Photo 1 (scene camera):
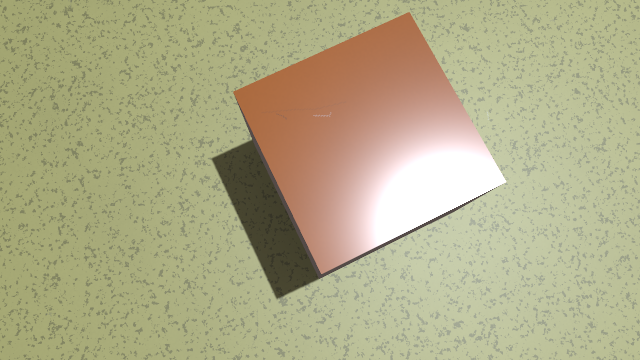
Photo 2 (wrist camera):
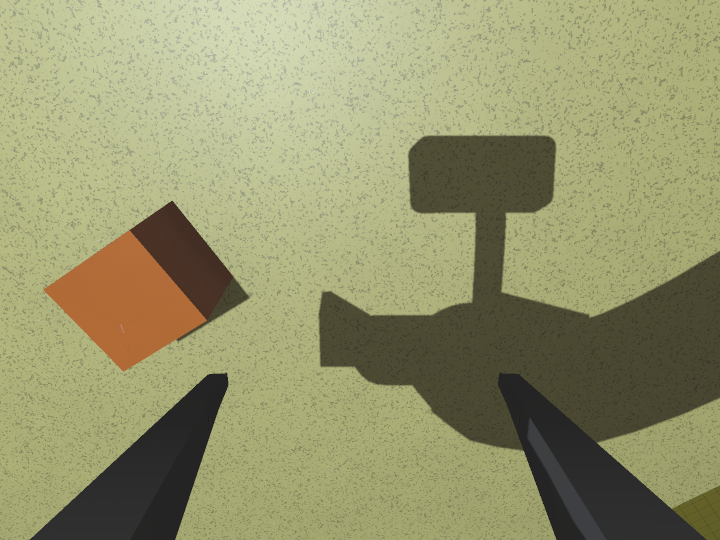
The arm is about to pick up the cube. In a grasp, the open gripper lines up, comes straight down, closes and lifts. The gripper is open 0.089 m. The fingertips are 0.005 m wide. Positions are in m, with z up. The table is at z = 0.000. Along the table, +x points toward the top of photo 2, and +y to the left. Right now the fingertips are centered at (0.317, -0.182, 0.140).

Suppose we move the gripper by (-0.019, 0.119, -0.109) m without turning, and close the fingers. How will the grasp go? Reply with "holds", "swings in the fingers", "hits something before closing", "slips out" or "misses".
holds

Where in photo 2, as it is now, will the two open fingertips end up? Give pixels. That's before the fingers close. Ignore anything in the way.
(63, 291) and (225, 291)

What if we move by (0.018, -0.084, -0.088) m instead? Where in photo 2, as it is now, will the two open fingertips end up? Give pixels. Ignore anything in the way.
(442, 239) and (626, 239)

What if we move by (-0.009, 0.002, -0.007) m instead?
(228, 389) and (483, 388)

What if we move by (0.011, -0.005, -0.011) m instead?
(248, 332) and (508, 332)

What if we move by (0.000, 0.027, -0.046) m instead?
(189, 314) and (403, 314)
